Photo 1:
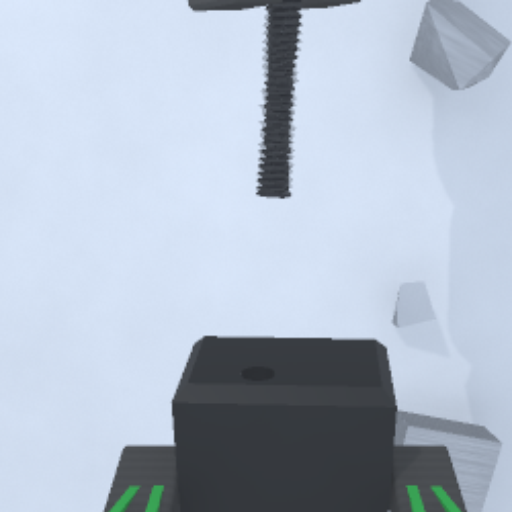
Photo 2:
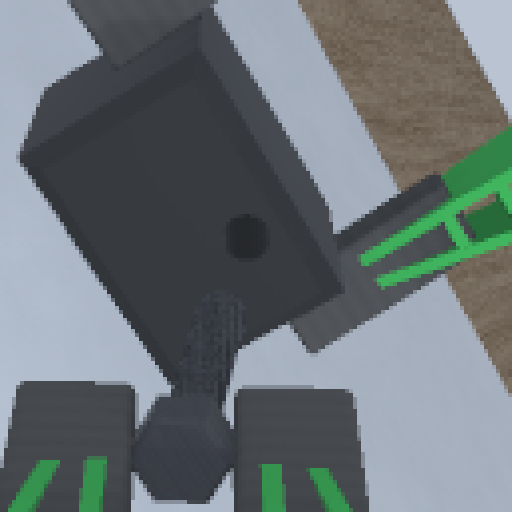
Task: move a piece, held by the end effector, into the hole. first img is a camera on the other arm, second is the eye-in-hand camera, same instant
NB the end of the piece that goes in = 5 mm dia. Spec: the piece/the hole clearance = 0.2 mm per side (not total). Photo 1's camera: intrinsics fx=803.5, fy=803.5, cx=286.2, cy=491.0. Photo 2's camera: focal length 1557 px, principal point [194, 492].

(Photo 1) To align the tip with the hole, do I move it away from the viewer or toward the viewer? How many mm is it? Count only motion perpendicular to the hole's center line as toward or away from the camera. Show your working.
Photo 1: tip at [273, 196], hole at [257, 373]
Photo 2: tip at [221, 314], hole at [246, 238]
Let g be the gap along the axis, d the offset away from photo 1's camera, and s the offset to the right in photo 1
s ≈ 2.5 mm
In photo 1 it looks 23.9 mm out along the axis: 0.92 g + 0.39 d = 23.9
In photo 2 it looks -2.7 mm across the axis (right is positive): -0.85 d - 0.53 s = -2.7
Solving: g = 25.3 mm, d = 1.6 mm
=> 1.6 mm toward
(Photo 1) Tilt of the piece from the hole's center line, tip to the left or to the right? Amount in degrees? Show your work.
Tip at [273, 196]
20 mm back along its center line: [282, 26]
If it were straight, that would be at [272, 26]
The difference has a component of 10.3 px to the right
At about 8.06 px/mm, that's 10.3 / 8.06 = 1.3 mm
Its tail end leans asin(1.3 / 20) = 4° that way, so its tip points to the left
=> 4° left
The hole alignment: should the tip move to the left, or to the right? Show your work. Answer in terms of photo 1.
Tip at [273, 196], hole at [257, 373]
Gap along the axis ≈ 25.2 mm
Pushed straight in, it lands at [274, 369]
Its miss has a component of 16.6 px to the right
Scale that way ≈ 6.61 px/mm
Offset = 16.6 / 6.61 = 2.5 mm
=> Left
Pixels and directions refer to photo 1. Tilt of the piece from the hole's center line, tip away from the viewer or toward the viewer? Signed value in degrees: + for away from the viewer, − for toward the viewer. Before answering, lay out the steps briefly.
If it were straight, the piece would be seen about 79° from end-on
It's seen about 84° from end-on
Its tail end leans 84 - 79 = 5° away from the viewer, so its tip points toward the viewer
=> -5
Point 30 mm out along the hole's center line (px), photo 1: [254, 160]
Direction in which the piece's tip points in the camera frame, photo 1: [-0.07, 0.90, 0.44]
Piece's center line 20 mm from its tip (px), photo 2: [197, 400]
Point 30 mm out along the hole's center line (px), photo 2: [251, 344]
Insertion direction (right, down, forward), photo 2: [0.01, -0.48, 0.88]
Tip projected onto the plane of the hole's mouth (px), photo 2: [221, 228]
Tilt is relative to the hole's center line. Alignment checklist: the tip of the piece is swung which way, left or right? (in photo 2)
right
